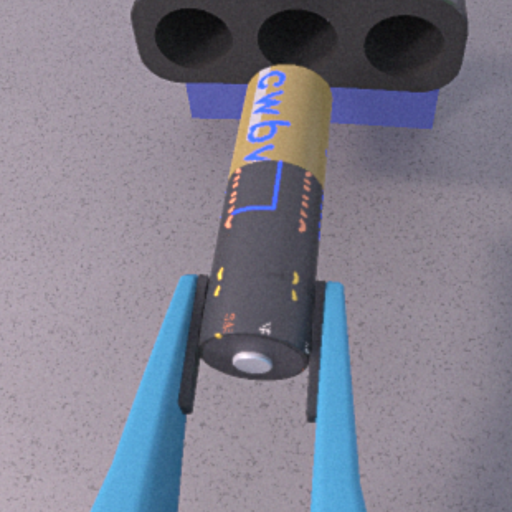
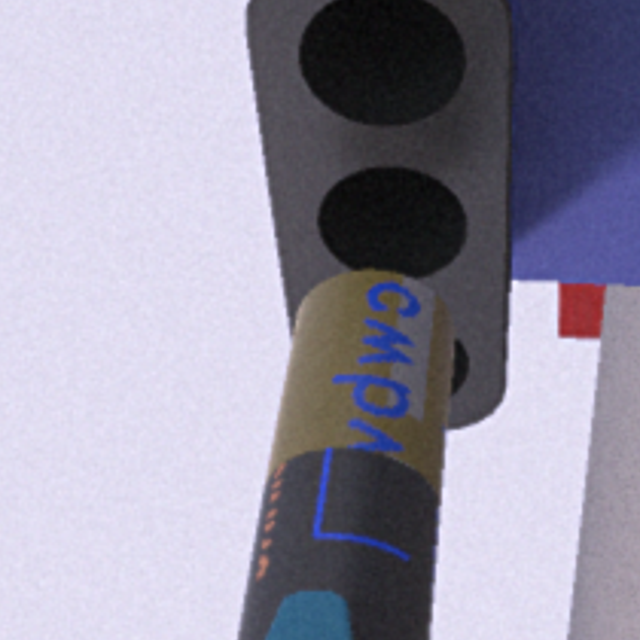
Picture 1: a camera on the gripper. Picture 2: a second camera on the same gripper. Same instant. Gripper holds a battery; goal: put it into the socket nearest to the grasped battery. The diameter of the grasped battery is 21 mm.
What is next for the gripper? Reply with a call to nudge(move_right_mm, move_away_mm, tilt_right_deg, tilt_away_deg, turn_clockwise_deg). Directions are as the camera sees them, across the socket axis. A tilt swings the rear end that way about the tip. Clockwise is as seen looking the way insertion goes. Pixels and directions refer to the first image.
nudge(0.0, 0.2, 0, 0, 0)
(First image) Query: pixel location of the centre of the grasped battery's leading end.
(289, 96)
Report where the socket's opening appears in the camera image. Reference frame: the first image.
(297, 41)
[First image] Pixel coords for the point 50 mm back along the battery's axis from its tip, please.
(264, 268)
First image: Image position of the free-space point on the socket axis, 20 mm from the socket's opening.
(290, 91)
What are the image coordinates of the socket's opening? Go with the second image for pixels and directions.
(392, 225)
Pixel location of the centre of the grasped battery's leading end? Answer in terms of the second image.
(375, 327)
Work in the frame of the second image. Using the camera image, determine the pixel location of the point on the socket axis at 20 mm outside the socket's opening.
(378, 318)
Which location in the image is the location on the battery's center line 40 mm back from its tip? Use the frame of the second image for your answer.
(342, 573)
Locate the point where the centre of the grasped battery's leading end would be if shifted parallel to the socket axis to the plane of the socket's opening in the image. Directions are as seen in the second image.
(391, 225)
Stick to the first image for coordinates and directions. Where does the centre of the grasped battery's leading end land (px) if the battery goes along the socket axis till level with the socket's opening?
(297, 41)
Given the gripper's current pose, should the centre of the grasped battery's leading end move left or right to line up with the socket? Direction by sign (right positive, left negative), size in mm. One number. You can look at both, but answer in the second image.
0.2
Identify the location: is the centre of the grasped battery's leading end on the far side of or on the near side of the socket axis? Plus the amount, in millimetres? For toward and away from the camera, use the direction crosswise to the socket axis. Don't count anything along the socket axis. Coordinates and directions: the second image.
0.0 mm
